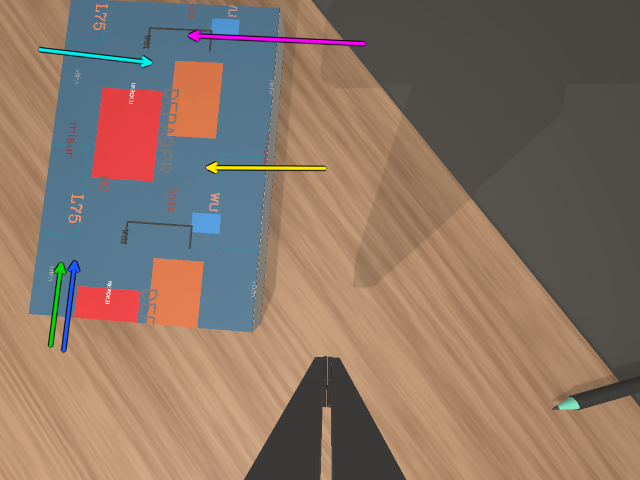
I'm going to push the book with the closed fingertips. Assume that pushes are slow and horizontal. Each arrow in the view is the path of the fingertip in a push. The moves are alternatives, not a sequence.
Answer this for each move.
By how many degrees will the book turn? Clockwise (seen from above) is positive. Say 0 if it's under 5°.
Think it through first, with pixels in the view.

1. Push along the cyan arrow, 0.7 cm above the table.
Center of mass: (167, 163)
Path: (39, 49) to (150, 62)
Looking along the push, its line passes 6.2 cm left of the center of mass.
Pushing on the left turns it clockwise.
Answer: 20

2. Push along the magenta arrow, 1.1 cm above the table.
Center of mass: (167, 163)
Path: (364, 43) to (190, 35)
Looking along the push, its line passes 7.9 cm right of the center of mass.
Pushing on the right turns it counterclockwise.
Answer: -25
